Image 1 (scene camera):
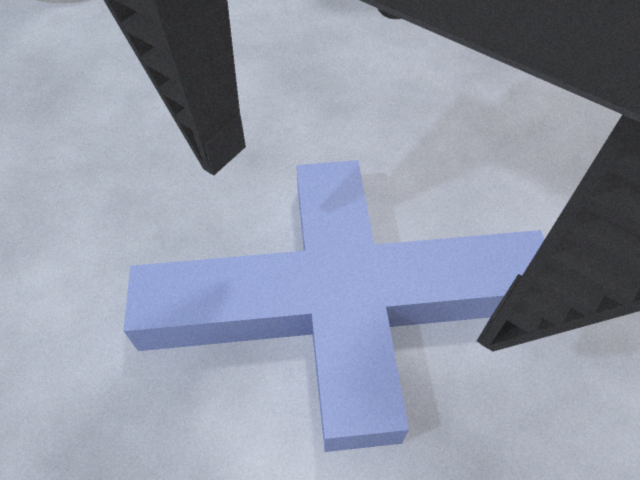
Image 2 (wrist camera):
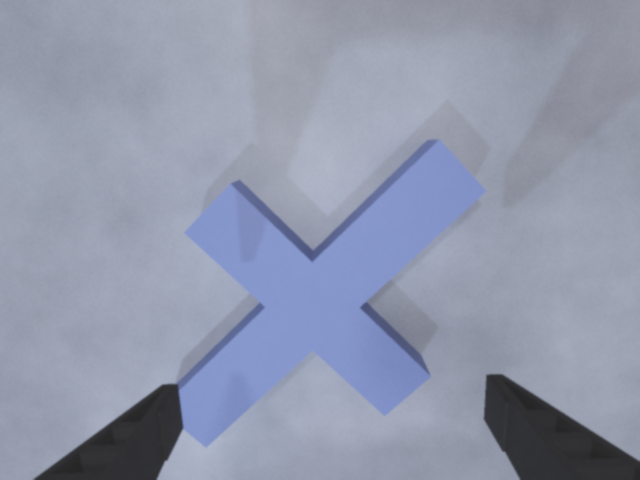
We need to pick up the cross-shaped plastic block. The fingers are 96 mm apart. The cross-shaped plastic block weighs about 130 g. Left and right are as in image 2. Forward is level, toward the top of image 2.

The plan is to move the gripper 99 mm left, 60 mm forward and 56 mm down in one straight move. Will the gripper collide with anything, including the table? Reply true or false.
true
